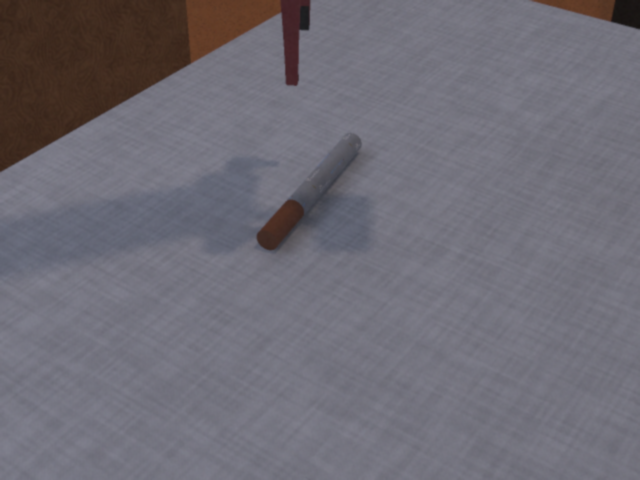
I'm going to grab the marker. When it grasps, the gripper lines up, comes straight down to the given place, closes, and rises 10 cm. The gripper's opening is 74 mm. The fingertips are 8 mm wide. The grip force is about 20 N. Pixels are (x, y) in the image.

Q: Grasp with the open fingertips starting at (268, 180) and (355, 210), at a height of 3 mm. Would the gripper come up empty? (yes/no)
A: no
